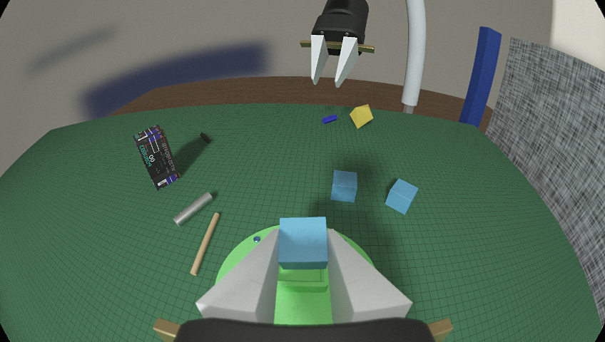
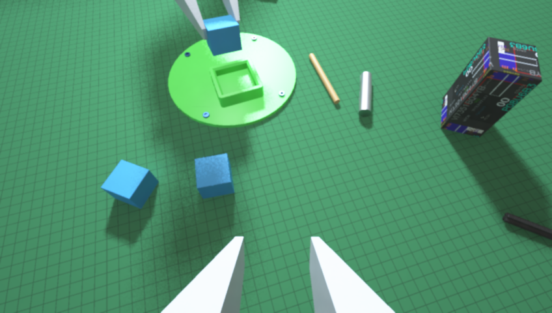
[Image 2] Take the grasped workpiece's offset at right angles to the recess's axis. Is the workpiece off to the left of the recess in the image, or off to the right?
It's off to the left.
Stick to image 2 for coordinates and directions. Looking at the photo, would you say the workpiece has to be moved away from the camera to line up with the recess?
No
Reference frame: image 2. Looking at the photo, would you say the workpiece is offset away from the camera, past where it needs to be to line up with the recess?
Yes
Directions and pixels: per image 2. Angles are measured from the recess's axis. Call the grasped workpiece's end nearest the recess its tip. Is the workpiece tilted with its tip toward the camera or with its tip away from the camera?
It's tilted 15° with its tip toward the camera.
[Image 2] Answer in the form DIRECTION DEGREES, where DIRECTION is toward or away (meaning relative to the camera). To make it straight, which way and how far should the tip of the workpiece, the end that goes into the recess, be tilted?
away 15
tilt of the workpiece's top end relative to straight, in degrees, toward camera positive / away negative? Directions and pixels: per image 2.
-15°
